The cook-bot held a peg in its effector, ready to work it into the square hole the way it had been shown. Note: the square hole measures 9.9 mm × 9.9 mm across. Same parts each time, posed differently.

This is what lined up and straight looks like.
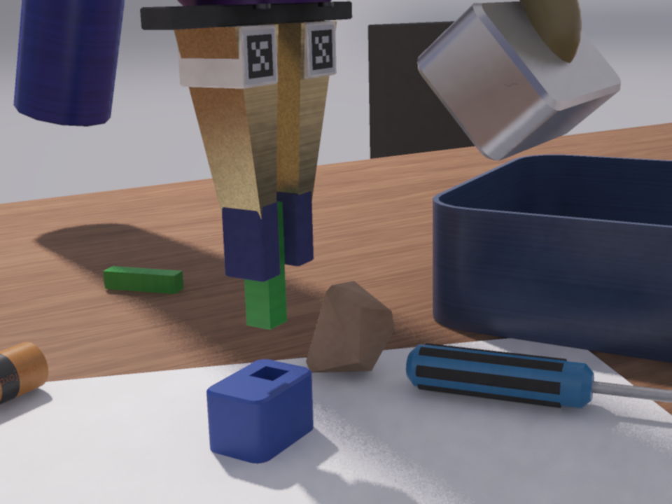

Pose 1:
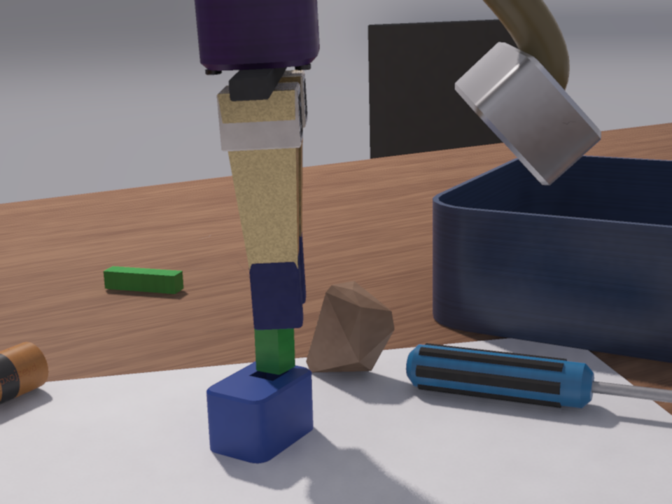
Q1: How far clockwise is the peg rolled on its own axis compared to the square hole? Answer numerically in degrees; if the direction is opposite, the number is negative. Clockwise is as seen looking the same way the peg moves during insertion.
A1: 0

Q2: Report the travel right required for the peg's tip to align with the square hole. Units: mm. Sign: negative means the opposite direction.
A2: -2.3

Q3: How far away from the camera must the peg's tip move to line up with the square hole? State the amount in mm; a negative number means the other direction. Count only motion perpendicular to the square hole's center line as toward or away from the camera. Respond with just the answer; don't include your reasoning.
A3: -2.9

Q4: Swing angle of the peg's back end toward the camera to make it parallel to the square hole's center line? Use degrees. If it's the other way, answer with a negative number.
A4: 3

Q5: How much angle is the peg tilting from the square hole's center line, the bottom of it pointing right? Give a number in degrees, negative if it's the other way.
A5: 0
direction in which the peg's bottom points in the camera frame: [0.03, 0.98, 0.20]

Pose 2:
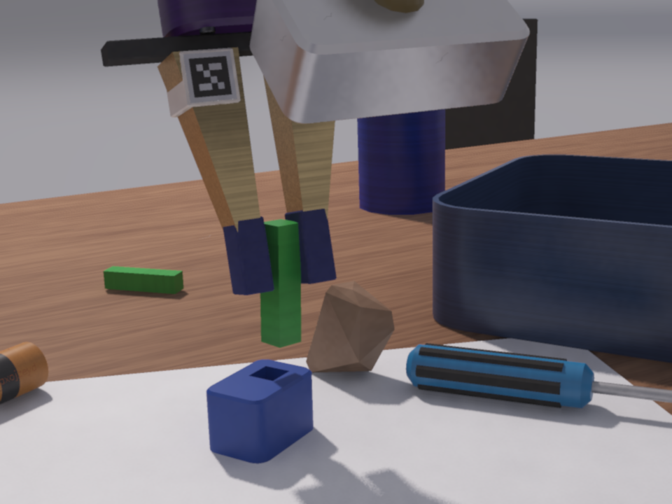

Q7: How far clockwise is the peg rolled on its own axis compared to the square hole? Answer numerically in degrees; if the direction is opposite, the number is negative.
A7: 14

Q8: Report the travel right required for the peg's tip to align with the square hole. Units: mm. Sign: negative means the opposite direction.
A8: -4.5

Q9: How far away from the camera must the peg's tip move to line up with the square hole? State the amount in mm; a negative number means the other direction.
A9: -1.3

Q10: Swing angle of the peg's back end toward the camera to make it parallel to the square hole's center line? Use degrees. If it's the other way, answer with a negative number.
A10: 3

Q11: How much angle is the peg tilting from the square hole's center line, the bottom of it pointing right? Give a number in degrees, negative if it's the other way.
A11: -2
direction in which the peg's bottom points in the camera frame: [0.00, 0.98, 0.21]

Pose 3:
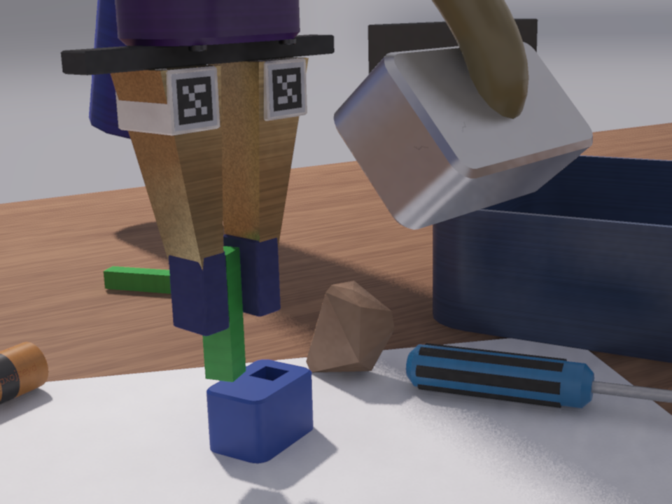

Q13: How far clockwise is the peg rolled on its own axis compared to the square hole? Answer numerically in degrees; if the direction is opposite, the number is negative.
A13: -12

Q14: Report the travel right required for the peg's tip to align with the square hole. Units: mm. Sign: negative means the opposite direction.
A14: 14.1

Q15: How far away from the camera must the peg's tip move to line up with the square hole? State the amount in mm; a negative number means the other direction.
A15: 18.3

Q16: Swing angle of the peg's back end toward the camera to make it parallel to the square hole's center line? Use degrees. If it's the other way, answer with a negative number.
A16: 0

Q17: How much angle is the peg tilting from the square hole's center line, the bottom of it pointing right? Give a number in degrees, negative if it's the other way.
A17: 0
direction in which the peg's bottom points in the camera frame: [0.02, 0.97, 0.25]

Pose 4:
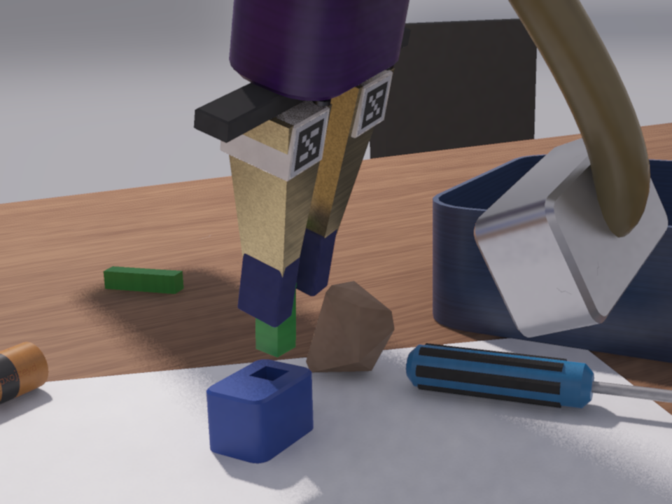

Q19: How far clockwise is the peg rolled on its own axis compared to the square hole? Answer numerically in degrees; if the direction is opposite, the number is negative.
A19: 6

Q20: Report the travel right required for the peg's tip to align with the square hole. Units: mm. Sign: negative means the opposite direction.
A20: -2.6

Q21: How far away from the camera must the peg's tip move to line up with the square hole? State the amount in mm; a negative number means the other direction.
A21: -3.6

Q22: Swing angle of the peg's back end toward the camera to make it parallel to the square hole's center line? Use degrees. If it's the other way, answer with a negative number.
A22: -8

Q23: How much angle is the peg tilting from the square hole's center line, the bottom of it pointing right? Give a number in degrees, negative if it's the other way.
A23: -2
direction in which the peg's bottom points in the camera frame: [-0.02, 0.92, 0.38]

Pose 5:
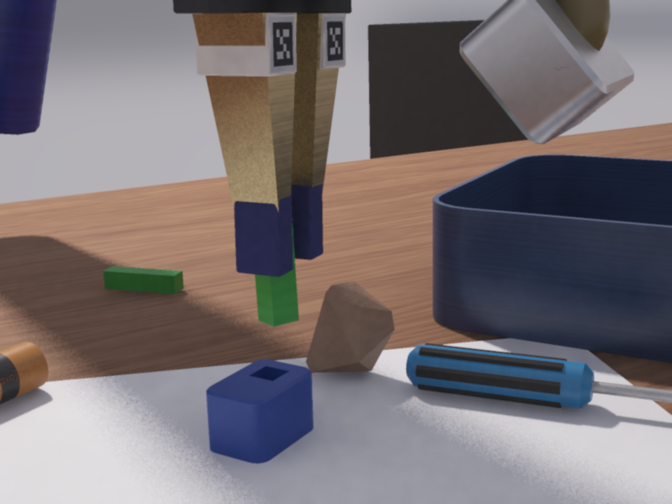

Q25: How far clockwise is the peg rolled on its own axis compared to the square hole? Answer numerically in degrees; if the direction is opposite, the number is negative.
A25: 23

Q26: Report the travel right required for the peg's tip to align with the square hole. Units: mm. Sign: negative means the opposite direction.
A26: -3.9

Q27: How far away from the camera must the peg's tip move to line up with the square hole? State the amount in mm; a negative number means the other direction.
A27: 6.6

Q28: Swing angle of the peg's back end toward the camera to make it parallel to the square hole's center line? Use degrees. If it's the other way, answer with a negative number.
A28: 2

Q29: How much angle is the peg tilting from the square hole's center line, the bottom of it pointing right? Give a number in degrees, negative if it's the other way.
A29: 2
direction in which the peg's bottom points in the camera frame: [0.06, 0.97, 0.22]

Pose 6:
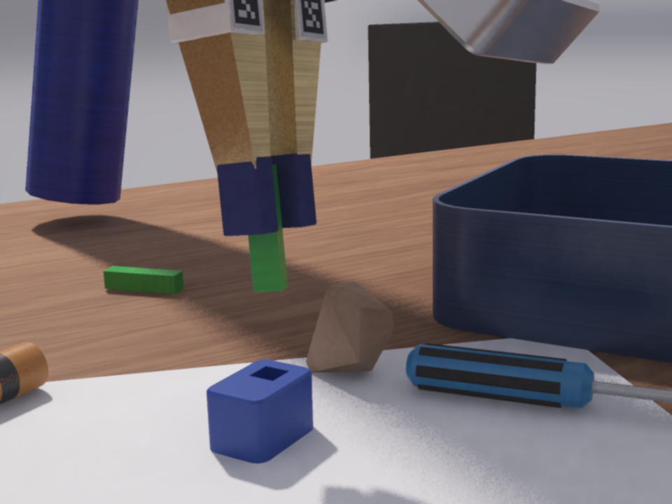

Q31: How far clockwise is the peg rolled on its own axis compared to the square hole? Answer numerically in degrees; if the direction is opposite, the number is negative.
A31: -24

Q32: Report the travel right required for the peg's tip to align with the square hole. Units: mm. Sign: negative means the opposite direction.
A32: -1.9

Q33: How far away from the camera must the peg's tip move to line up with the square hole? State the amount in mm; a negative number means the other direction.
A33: 1.4

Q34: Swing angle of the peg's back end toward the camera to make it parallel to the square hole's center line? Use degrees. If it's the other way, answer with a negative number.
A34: 10

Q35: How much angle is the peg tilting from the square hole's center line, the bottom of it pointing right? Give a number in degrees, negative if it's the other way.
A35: 3
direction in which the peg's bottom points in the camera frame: [0.09, 0.99, 0.09]

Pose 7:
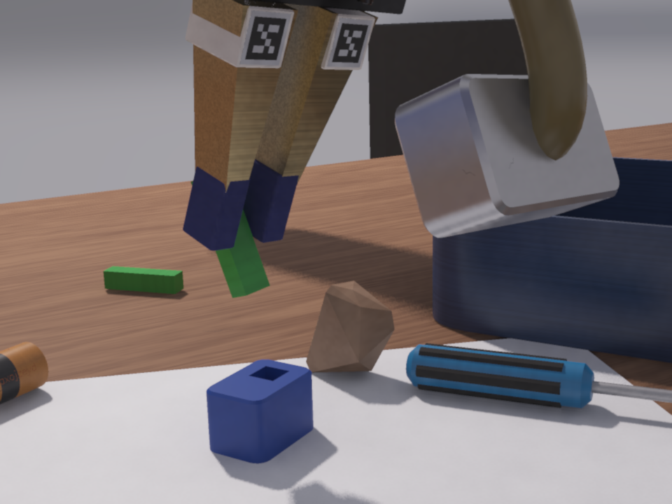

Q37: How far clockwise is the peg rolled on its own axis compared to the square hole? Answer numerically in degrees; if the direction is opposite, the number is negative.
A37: 21

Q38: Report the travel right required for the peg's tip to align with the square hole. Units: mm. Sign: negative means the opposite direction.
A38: 4.7

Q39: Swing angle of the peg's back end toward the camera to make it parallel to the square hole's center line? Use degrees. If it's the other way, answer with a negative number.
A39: 11

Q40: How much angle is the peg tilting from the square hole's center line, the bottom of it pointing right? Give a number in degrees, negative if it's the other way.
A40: 17
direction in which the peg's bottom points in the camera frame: [0.33, 0.94, 0.08]
